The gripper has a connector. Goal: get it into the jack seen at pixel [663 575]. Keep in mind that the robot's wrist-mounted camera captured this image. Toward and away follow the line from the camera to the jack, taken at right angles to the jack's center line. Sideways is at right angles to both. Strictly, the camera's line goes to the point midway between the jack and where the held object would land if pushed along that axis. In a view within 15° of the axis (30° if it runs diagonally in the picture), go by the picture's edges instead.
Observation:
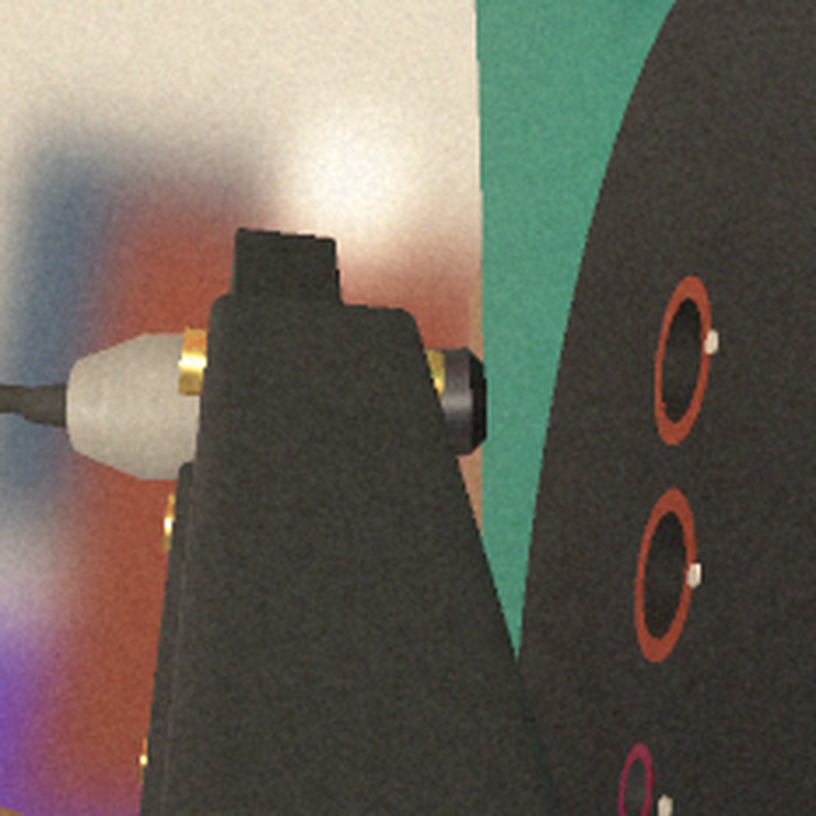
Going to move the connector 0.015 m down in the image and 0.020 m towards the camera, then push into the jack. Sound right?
No. Swing the connector's tail end 9° up in the image and 7° towards the camera, pivoting on its leading end. Then make that move, and guide it straight in.

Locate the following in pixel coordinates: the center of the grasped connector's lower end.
(484, 400)

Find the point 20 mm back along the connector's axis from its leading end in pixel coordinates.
(293, 407)

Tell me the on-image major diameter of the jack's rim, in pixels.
128

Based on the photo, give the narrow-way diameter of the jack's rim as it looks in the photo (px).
41

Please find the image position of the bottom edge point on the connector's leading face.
(486, 438)

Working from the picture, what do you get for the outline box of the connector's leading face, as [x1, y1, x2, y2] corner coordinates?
[482, 363, 487, 438]

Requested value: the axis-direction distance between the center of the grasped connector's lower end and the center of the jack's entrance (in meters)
0.015

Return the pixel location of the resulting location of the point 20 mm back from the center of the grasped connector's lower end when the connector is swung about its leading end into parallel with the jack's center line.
(294, 376)

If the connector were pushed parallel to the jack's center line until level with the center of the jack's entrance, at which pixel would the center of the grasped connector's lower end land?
(623, 414)
